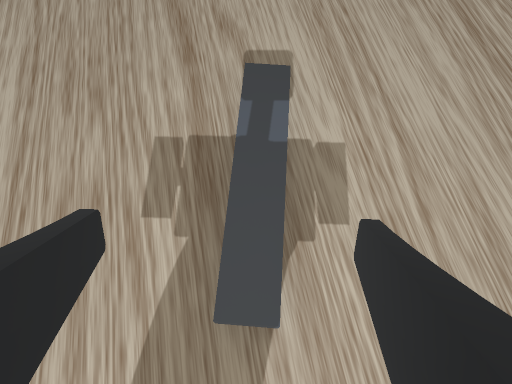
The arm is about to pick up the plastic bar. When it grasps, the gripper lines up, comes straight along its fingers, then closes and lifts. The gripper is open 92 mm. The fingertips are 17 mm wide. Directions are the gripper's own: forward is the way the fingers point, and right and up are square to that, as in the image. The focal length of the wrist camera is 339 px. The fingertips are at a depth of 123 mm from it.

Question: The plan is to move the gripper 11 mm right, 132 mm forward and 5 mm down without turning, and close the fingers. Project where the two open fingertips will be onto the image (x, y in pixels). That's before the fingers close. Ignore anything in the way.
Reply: [198, 144] and [324, 148]

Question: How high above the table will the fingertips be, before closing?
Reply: 13 mm

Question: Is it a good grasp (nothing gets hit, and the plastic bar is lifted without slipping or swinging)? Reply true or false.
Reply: true

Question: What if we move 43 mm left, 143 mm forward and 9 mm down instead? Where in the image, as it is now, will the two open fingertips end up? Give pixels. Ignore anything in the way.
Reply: [129, 143] and [250, 147]

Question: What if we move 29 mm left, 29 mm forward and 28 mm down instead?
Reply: [78, 246] and [271, 253]

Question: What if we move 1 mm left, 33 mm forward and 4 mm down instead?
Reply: [133, 199] and [334, 206]

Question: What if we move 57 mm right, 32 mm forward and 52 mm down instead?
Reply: [257, 291] and [439, 297]

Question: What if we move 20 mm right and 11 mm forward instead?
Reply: [166, 216] and [401, 225]

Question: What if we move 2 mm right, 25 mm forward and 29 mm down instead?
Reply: [140, 257] and [338, 264]
